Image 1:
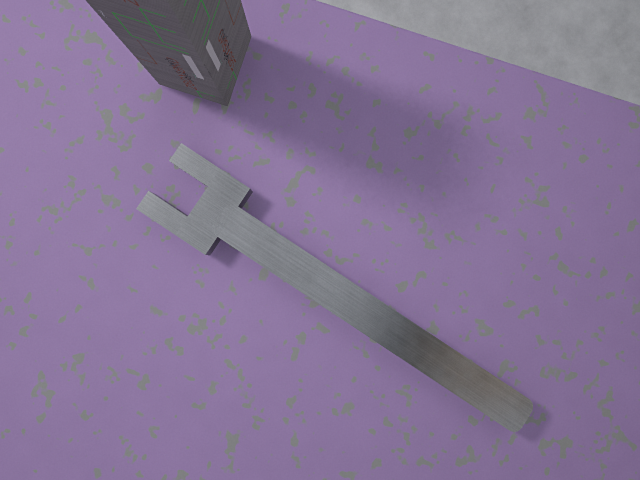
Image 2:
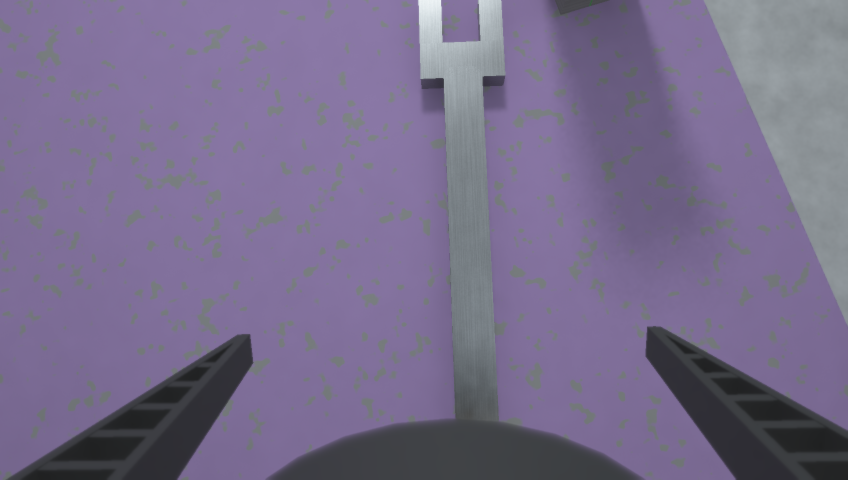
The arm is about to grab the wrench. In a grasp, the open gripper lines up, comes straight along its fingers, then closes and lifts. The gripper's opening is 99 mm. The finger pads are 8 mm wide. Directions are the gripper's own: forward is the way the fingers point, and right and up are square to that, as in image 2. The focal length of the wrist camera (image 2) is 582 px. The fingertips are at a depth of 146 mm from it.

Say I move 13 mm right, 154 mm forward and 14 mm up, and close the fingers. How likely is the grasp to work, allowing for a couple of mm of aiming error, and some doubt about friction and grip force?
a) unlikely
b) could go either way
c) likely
a
